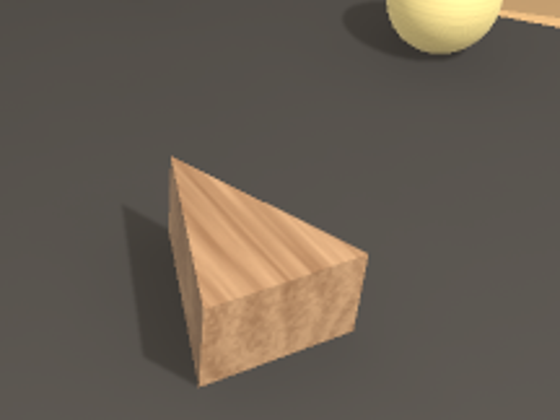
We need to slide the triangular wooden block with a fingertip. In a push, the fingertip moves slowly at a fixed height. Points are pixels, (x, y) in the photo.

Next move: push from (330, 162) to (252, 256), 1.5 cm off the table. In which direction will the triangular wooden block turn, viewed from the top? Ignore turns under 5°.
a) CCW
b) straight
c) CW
b
